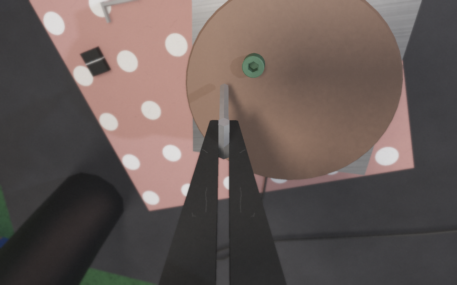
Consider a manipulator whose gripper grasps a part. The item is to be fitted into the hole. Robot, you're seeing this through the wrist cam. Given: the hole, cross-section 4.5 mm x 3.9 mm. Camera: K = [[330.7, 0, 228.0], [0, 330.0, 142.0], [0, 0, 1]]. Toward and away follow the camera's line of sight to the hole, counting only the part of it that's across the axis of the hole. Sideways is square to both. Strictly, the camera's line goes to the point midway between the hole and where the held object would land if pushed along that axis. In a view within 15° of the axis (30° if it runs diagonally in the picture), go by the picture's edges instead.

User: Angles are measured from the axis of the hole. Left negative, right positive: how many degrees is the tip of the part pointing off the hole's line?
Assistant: -14.5°
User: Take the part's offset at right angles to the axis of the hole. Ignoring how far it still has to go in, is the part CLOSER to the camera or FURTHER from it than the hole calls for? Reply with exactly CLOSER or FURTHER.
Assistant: FURTHER
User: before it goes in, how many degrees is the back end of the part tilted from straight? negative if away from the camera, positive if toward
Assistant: -9.5°
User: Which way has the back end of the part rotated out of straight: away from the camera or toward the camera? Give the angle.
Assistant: Away from the camera, 9.5°
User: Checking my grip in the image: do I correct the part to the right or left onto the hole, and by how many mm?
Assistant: Right, 7.6 mm
